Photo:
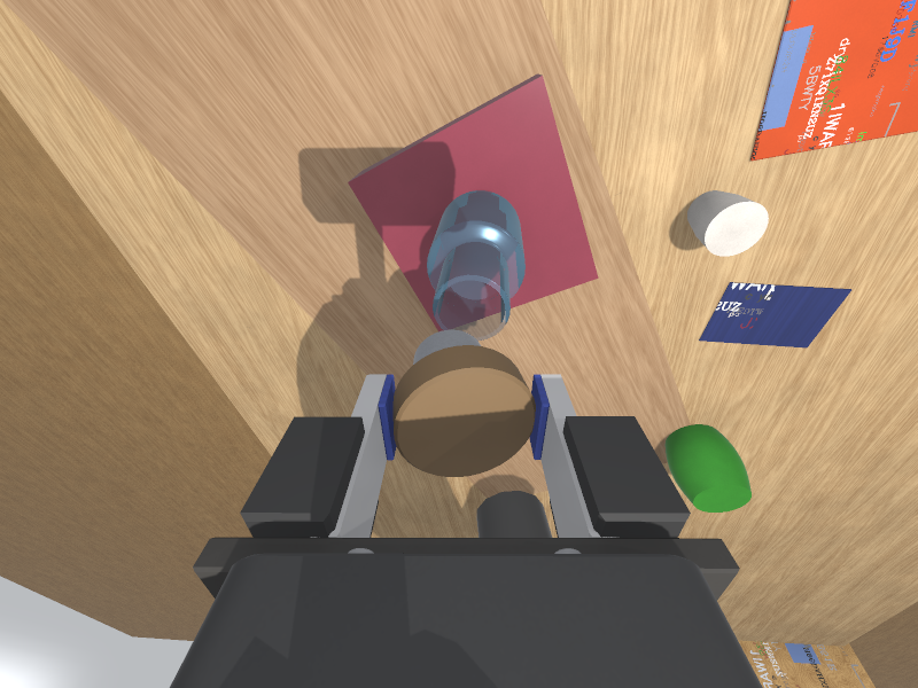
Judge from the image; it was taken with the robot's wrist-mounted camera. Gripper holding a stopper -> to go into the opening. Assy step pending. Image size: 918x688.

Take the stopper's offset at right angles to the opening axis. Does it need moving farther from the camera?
Yes.
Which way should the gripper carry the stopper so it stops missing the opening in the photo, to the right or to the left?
It should carry it to the right.
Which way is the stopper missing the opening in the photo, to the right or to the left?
It's missing it to the left.
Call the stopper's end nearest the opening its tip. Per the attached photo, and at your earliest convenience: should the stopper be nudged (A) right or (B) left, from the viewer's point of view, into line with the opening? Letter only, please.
A
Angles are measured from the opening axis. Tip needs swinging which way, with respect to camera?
Toward the camera.
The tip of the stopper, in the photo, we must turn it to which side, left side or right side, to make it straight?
right
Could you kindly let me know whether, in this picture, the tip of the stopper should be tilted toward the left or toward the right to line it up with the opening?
The tip should be tilted toward the right.
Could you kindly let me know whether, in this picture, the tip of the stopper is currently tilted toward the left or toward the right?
The tip is tilted toward the left.
